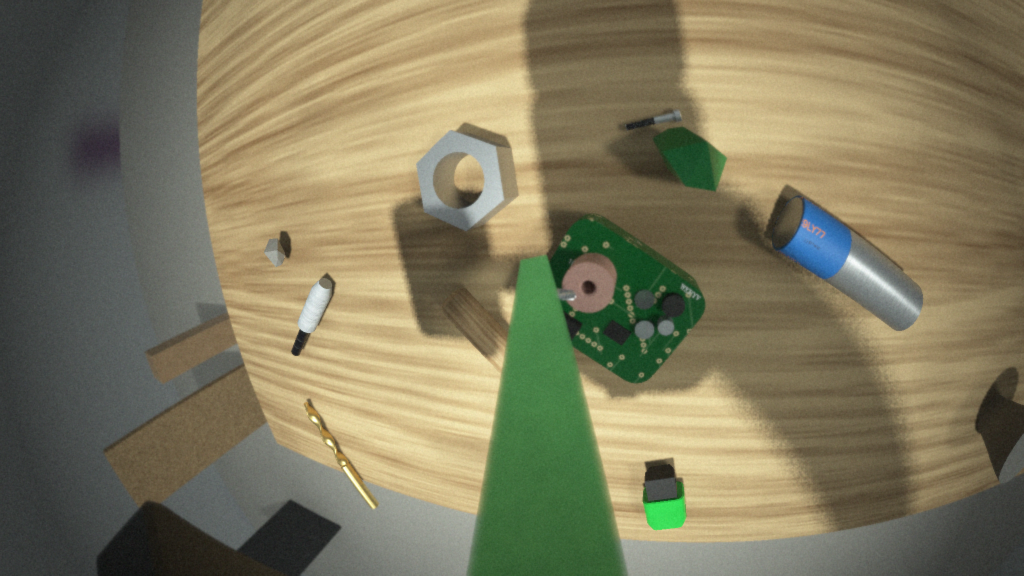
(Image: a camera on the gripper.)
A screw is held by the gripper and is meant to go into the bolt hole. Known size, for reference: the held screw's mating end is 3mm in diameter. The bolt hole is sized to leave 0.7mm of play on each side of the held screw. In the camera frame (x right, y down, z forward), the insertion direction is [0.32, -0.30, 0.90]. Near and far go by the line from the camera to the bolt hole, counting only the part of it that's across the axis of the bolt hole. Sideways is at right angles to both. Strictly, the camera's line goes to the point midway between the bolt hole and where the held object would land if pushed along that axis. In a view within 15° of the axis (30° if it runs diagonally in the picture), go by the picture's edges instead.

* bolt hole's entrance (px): [587, 288]
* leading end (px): [571, 295]
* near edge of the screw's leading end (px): [574, 290]
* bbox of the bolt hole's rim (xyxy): [580, 281, 595, 295]
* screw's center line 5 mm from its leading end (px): [563, 294]
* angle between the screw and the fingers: 51°
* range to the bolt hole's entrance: 11.4 cm
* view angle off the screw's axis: 26°
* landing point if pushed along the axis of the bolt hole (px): [574, 290]
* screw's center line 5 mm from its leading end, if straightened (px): [568, 301]
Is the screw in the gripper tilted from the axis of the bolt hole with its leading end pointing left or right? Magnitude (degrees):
24° right
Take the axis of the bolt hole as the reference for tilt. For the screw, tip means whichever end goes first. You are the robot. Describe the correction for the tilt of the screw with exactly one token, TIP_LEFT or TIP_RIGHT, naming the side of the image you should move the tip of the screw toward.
TIP_LEFT
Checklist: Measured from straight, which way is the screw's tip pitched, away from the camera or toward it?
The tip is pitched 11° away from the camera.
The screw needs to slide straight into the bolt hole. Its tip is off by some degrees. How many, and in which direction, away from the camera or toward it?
11 degrees, away from the camera.
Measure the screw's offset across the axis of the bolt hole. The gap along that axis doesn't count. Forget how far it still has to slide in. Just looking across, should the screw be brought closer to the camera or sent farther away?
closer
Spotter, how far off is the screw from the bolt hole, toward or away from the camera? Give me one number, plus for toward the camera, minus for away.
-2.5 mm
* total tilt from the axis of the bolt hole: 26°
